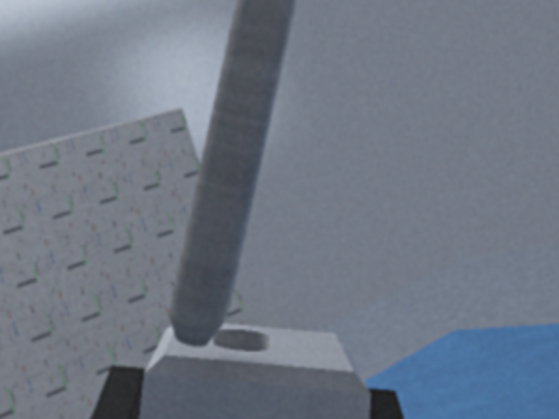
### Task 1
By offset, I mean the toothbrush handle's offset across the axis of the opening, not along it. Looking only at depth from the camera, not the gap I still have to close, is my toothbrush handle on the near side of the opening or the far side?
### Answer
It's on the near side.
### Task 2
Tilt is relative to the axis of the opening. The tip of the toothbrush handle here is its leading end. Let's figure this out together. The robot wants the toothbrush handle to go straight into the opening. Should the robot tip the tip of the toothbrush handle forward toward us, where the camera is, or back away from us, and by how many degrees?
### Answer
Forward toward us, 10 degrees.
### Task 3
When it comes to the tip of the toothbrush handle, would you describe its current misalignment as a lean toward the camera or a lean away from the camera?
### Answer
Away
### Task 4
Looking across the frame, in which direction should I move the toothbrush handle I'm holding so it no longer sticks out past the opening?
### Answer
To the right.
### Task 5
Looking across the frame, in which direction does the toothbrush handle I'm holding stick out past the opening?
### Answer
To the left.
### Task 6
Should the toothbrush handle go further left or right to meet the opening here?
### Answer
right
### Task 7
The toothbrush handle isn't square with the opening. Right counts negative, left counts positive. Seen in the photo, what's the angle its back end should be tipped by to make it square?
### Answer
7°
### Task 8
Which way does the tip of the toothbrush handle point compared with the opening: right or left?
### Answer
Left
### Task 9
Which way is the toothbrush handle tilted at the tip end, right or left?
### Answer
Left
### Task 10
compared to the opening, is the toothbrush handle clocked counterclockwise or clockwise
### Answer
clockwise
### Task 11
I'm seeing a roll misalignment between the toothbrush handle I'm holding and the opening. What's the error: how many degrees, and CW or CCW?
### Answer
4° CW
